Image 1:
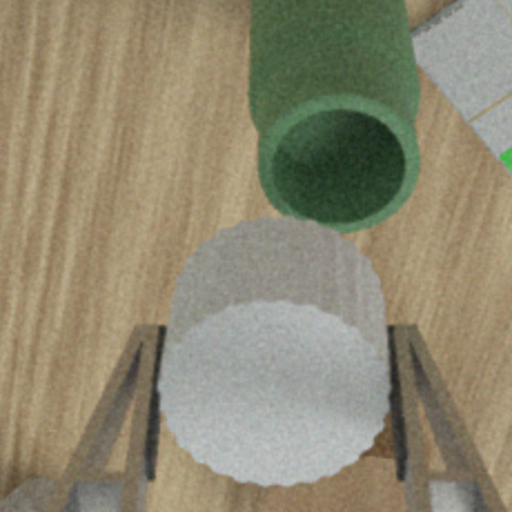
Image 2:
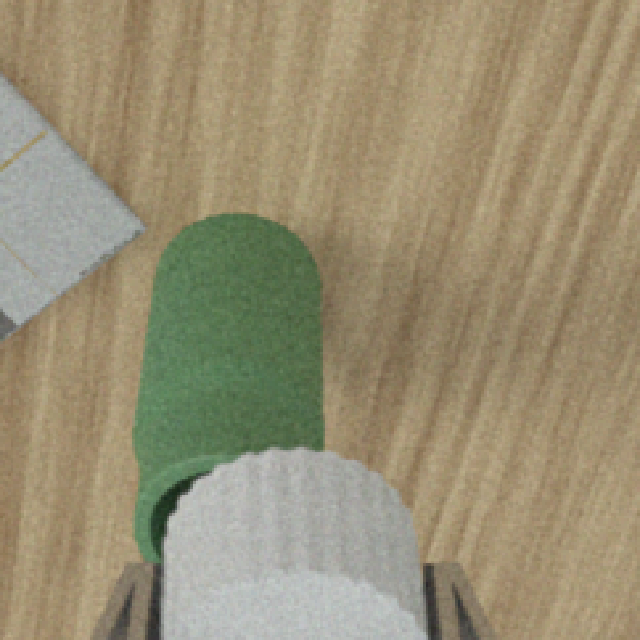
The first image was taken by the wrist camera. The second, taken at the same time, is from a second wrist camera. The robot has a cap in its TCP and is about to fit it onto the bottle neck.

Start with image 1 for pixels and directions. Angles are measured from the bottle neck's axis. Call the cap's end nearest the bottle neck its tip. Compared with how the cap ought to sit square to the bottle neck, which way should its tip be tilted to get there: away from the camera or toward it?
Toward it
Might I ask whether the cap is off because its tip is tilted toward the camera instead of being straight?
No
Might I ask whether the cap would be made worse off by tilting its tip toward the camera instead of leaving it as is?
No
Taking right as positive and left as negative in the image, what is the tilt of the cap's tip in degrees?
2°
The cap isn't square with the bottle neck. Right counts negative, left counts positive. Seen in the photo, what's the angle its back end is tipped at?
2°
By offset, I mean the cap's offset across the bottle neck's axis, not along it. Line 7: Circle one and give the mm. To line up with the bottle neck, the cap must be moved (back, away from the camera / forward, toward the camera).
Forward, toward the camera, 10 mm
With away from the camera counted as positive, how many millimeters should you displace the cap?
-10 mm
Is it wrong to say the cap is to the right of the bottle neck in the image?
Yes
